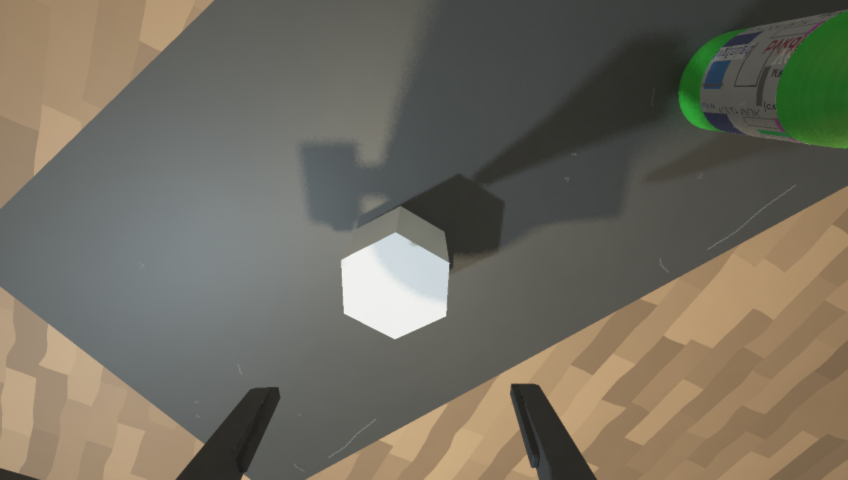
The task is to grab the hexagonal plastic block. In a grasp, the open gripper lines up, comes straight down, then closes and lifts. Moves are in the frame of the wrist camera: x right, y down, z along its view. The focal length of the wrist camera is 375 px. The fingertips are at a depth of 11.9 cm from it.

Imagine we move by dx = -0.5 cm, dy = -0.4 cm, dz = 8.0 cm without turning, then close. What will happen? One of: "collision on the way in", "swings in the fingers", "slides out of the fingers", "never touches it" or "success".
slides out of the fingers

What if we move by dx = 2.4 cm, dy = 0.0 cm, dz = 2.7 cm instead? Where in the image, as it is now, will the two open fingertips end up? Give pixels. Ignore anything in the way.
[369, 364] and [557, 361]

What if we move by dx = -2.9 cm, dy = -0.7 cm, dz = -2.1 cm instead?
[139, 398] and [417, 393]

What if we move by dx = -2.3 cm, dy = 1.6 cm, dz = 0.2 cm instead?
[210, 437] and [436, 434]
